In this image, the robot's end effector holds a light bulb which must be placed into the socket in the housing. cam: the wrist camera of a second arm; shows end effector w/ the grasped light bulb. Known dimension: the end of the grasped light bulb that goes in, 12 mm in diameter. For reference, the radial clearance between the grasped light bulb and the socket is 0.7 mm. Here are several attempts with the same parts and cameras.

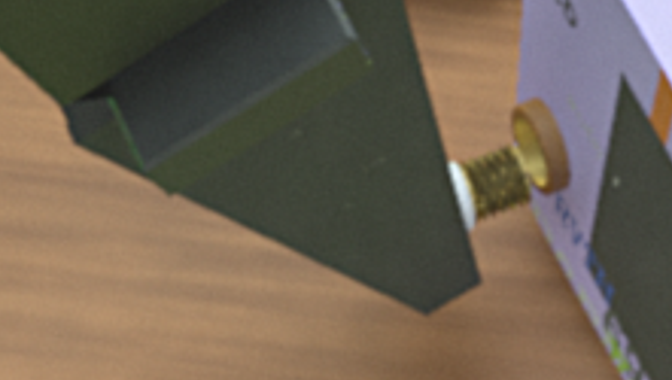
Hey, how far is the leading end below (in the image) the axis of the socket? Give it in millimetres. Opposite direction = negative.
+3
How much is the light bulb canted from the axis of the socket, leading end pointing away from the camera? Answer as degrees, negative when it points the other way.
-3.6
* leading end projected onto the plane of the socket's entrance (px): (542, 165)

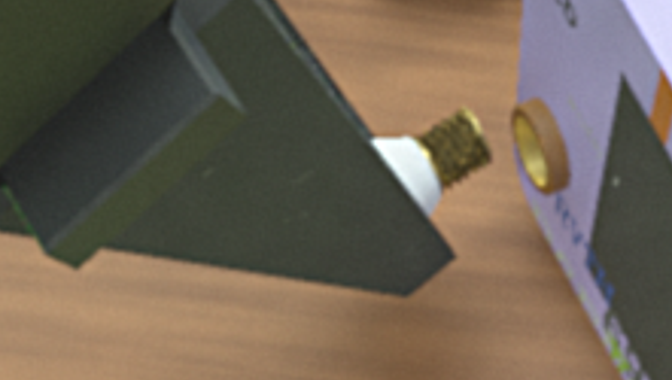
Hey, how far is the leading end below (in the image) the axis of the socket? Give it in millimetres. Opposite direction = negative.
-6
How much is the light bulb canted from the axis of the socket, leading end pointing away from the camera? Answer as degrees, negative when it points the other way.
-2.5
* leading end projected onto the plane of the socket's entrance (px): (520, 117)

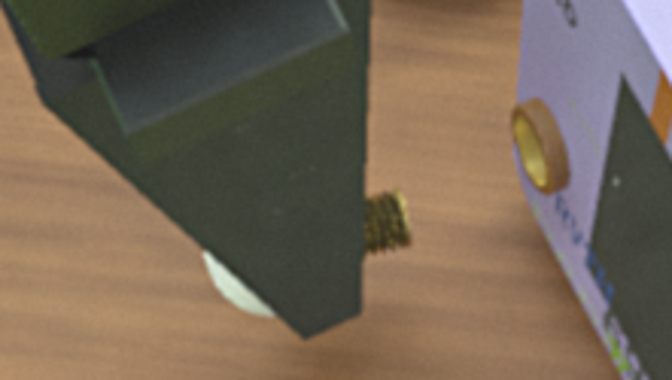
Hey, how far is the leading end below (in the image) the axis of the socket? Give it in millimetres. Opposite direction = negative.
+2
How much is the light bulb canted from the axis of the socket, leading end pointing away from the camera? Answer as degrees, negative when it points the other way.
-4.0
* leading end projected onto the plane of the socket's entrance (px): (529, 165)

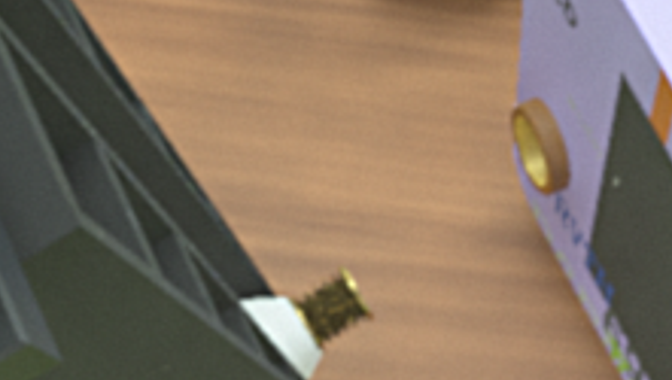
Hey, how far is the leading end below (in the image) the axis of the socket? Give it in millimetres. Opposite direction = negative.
+11
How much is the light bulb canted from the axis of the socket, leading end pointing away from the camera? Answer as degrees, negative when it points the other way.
-5.9
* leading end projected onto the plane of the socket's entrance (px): (564, 205)

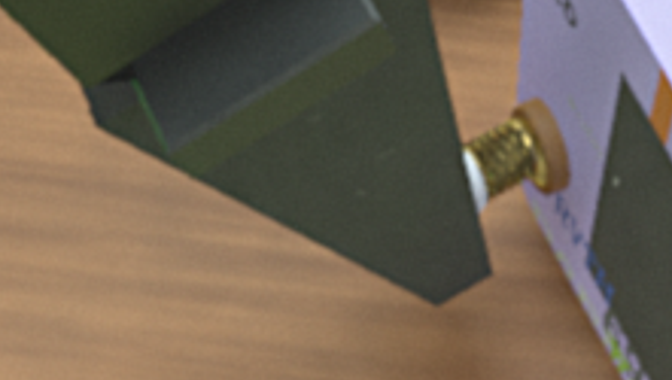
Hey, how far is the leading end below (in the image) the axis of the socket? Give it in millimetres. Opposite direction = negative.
-1
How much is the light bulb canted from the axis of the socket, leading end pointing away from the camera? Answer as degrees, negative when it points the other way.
+3.2
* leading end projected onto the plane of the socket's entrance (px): (529, 145)

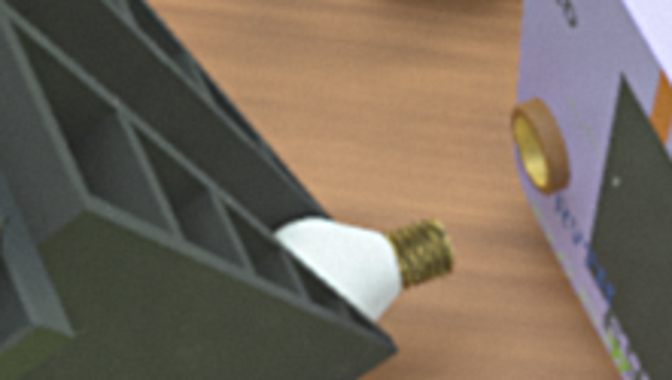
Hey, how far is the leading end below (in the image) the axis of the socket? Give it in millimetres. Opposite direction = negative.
+10
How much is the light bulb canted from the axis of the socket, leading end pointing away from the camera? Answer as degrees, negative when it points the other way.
+7.7
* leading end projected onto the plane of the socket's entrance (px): (542, 203)

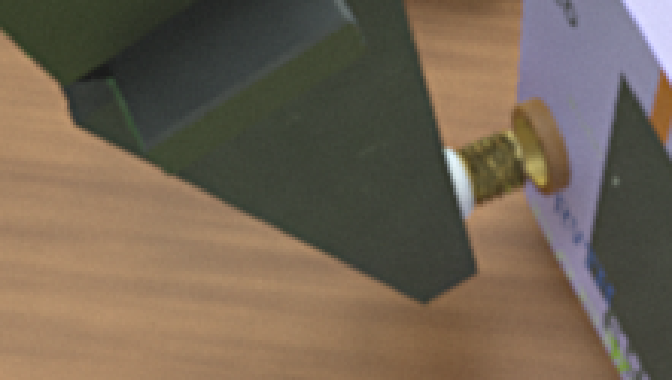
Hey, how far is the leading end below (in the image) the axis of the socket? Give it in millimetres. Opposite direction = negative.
0
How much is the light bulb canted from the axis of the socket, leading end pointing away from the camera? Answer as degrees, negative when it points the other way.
0.0
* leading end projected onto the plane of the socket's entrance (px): (530, 151)
